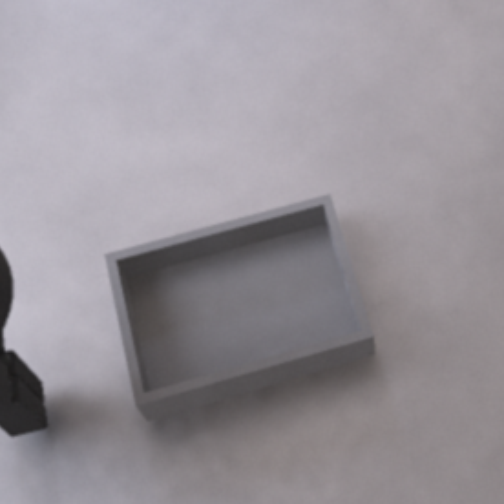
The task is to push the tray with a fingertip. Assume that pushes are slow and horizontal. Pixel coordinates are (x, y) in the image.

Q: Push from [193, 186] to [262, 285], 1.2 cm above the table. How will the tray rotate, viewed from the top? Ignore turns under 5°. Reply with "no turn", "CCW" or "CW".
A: CW
